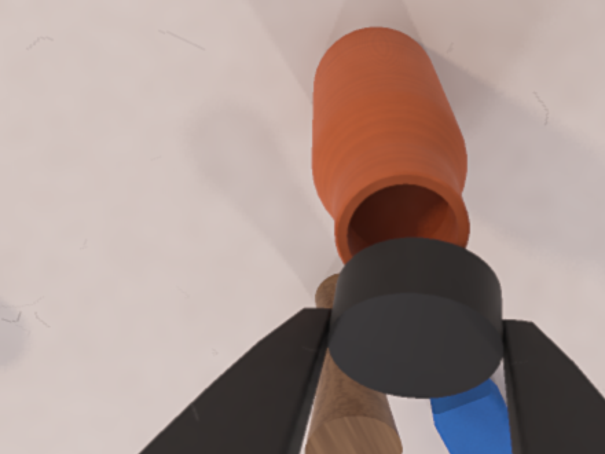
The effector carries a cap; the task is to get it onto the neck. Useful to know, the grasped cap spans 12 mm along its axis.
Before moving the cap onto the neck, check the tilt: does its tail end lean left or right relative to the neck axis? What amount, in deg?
left, 11 degrees

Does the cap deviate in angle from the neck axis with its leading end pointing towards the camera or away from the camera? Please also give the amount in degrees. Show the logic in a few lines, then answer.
If it were straight, the cap would be seen about 34° from end-on
It's seen about 49° from end-on
Its tail end leans 49 - 34 = 15° away from the camera, so its leading end points towards the camera
Final answer: towards, 15 degrees

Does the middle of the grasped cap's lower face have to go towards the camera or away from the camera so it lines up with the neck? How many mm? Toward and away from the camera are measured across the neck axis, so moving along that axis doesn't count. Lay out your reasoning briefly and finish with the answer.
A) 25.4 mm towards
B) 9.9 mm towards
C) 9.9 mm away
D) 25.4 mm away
Leading end at (418,294), neck at (402,235)
Gap along the axis ≈ 4.7 mm
Pushed straight on, it lands at (415,280)
Its miss has a component of 47.1 px away from the camera
Scale that way ≈ 4.78 px/mm
Offset = 47.1 / 4.78 = 9.9 mm
Final answer: B
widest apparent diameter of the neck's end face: 131 px
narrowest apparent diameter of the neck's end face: 114 px
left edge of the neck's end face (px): (338,248)
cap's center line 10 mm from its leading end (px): (415,339)
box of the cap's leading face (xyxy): [336, 236, 501, 344]
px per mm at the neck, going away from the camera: 5.0
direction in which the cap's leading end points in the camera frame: [0.09, -0.76, 0.64]
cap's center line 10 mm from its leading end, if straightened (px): (424,327)
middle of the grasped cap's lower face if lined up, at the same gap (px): (405,248)
